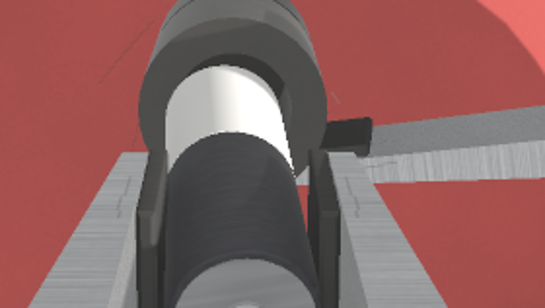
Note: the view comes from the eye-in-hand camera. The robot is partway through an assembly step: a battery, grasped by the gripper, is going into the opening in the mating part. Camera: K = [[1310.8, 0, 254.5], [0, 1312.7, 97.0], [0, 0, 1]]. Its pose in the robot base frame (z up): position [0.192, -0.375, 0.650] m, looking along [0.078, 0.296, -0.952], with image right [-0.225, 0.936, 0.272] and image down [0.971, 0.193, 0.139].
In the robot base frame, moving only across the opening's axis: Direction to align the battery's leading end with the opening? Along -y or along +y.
+y

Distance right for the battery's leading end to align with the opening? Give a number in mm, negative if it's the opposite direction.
1.2

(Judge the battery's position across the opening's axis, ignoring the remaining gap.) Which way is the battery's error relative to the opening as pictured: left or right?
Left

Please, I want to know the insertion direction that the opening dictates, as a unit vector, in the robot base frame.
[-0.14, 0.23, -0.96]

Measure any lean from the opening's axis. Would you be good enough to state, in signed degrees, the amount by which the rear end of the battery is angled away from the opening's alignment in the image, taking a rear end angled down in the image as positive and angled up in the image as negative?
+8°

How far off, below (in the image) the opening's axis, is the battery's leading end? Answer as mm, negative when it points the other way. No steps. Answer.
-1.1

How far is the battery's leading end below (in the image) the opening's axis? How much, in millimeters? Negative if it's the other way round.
-1.1

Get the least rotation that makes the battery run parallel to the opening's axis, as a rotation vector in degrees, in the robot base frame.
[5, -7, -2]

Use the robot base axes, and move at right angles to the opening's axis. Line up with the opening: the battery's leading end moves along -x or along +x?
+x
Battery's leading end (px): [223, 118]
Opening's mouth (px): [232, 111]
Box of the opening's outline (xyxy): [174, 53, 291, 168]
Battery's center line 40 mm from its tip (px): [239, 271]
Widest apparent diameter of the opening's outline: 118 px
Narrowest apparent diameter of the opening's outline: 114 px
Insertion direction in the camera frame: [-0.01, -0.22, 0.98]
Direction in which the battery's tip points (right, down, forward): [-0.06, -0.35, 0.93]

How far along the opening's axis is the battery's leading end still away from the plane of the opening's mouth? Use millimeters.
Can't tell exactly when looking along the axis: roughly 1 to 19 mm. A side view would help.
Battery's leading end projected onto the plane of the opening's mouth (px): [223, 103]
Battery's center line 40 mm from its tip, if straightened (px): [218, 218]
